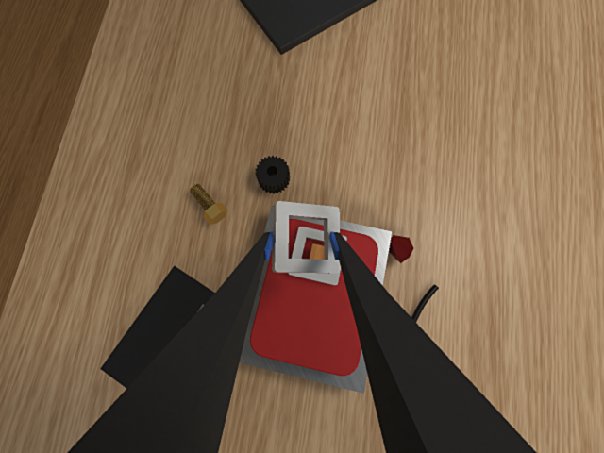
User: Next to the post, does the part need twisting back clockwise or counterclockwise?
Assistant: clockwise
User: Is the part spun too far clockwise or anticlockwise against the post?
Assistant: anticlockwise
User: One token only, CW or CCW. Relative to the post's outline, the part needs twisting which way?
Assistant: CW
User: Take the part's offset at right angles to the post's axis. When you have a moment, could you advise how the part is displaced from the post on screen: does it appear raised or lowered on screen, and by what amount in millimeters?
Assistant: Raised, 1.2 mm
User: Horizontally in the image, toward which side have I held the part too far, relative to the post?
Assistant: The left.
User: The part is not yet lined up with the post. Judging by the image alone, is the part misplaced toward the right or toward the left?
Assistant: Toward the left
